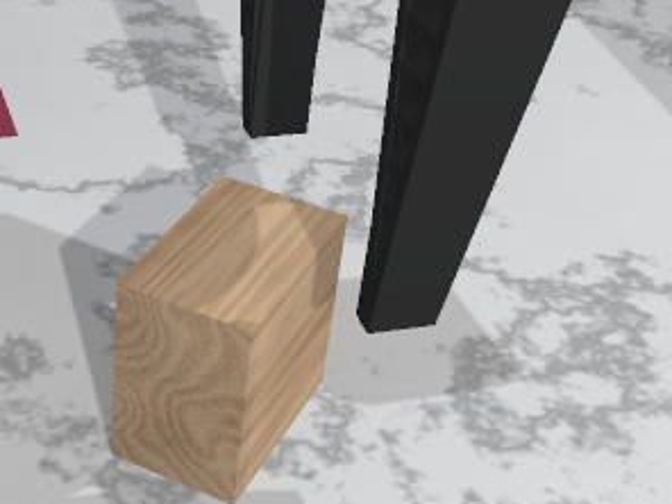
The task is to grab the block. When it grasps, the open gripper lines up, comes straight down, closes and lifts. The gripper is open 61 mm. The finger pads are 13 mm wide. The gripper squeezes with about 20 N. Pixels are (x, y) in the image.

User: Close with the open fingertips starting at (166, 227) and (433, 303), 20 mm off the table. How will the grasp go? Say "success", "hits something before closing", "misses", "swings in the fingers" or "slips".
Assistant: misses
